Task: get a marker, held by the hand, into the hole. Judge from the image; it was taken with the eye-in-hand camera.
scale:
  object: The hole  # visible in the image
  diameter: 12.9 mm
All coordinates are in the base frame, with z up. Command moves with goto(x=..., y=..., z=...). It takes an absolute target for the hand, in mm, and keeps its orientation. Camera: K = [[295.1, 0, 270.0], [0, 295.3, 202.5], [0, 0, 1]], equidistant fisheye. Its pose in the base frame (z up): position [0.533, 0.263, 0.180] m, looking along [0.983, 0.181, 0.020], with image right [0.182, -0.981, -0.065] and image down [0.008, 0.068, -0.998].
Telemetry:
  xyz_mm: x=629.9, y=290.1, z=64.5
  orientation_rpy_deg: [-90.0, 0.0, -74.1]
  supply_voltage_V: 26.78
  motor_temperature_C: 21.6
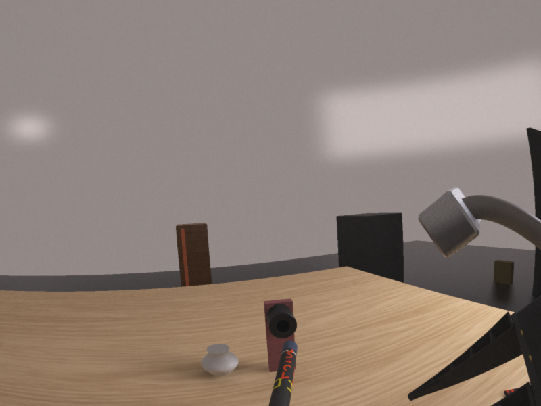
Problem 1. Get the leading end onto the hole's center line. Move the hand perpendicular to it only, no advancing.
goto(x=629.9, y=290.1, z=65.5)
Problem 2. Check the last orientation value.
[-90.0, 0.0, -74.1]
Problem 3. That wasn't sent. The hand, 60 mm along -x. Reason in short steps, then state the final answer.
Now at x=629.9, y=290.1, z=64.5
Move by x=-60.0, y=0.0, z=0.0
x: 629.9 - 60.0 = 569.9
y: 290.1 + 0.0 = 290.1
z: 64.5 + 0.0 = 64.5
Final answer: goto(x=569.9, y=290.1, z=64.5)
